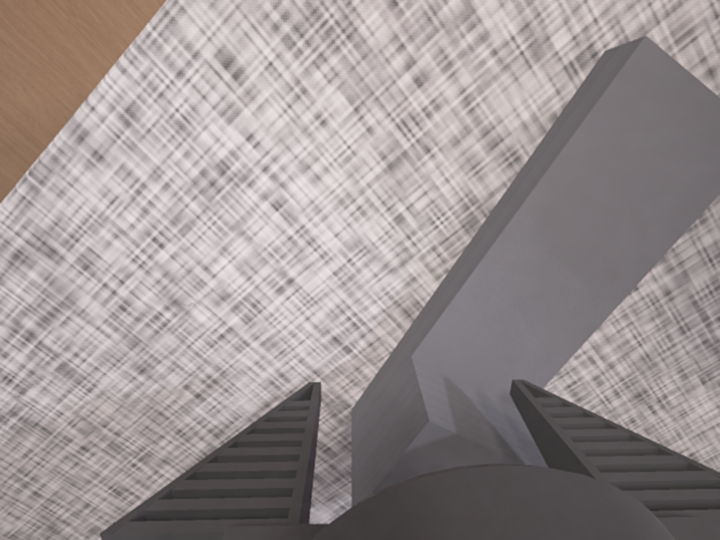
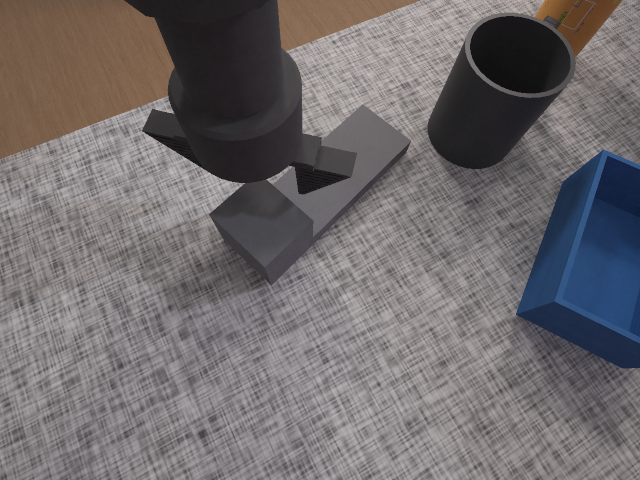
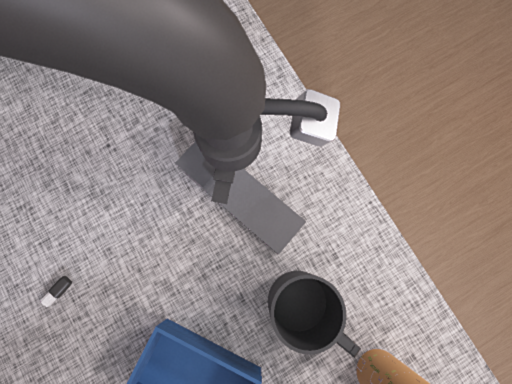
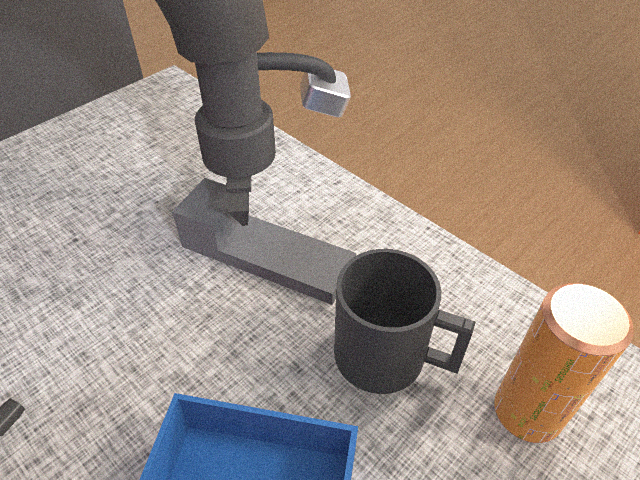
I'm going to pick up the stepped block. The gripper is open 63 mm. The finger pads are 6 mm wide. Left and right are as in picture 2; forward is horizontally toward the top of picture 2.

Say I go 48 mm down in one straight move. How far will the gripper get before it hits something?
About 19 mm
